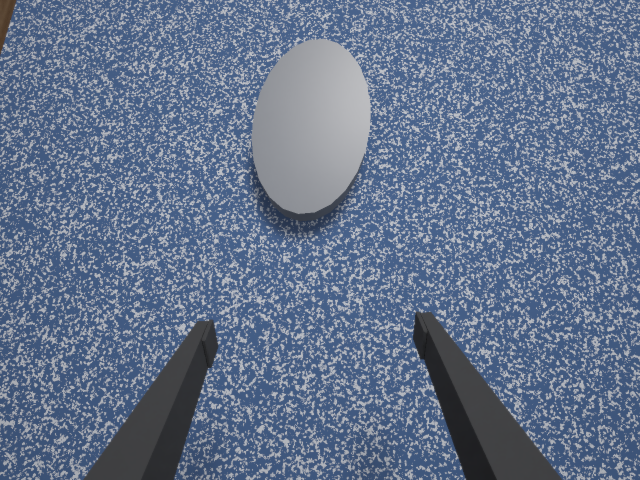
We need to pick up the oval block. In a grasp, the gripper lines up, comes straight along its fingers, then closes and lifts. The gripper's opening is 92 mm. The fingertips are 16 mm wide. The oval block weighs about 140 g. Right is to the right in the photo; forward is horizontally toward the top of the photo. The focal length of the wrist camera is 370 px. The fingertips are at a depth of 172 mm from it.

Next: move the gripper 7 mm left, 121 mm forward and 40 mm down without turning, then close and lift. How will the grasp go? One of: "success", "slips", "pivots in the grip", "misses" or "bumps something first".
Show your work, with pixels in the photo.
Open fingertips: (235, 138) and (377, 133)
Their height above the table: 37 mm
Way in: clear.
Between the pads: nothing. They close 18 mm short of it.
Answer: misses

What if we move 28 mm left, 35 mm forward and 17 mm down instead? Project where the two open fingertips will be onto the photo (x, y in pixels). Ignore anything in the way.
(176, 265) and (349, 258)
